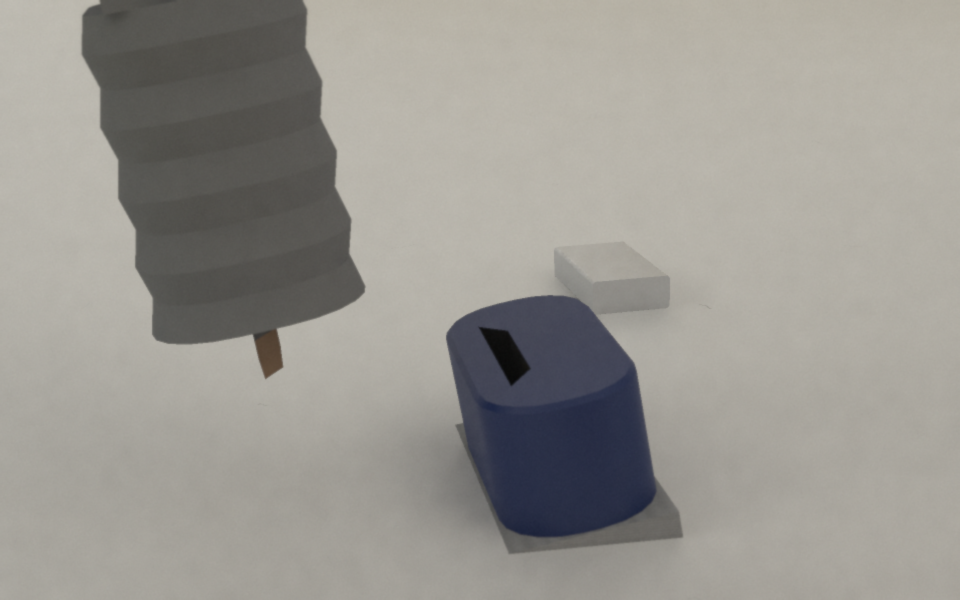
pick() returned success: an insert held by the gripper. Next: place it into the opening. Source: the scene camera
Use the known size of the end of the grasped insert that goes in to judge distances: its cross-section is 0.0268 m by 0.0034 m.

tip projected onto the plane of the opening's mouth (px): (280, 398)
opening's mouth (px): (506, 351)
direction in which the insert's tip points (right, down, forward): [0.18, 0.95, 0.27]

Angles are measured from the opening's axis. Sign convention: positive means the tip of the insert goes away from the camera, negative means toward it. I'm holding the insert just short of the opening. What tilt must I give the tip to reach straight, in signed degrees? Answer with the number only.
2
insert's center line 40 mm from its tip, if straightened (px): (203, 88)
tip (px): (269, 355)

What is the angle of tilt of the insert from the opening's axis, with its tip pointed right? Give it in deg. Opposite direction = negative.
-1

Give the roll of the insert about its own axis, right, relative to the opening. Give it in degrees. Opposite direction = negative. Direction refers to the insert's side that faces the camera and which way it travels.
+3

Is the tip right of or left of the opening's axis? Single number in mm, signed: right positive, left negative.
-34

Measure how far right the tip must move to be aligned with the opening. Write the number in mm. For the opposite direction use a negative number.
+34
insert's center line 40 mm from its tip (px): (207, 86)
